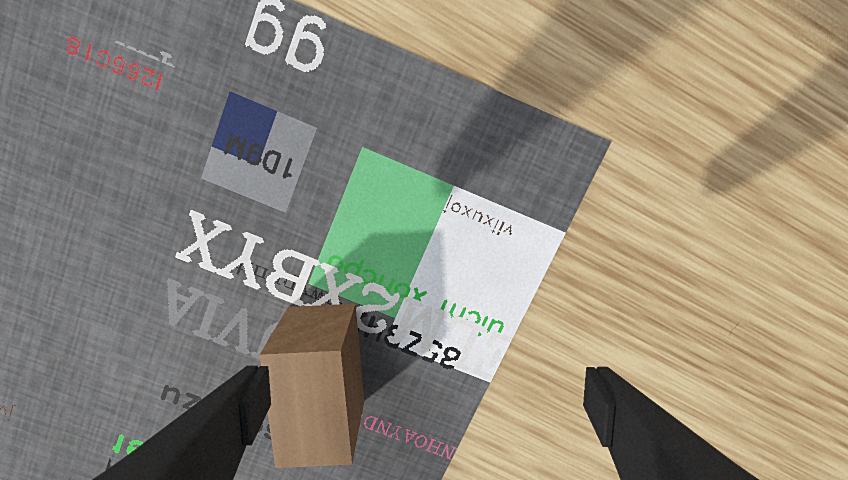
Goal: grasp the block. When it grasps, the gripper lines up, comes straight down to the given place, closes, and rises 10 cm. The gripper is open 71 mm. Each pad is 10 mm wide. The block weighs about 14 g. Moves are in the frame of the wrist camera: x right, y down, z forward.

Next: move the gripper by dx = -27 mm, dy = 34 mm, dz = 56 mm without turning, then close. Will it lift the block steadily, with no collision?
No

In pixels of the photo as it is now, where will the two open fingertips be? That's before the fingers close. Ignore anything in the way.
[232, 447] and [454, 448]
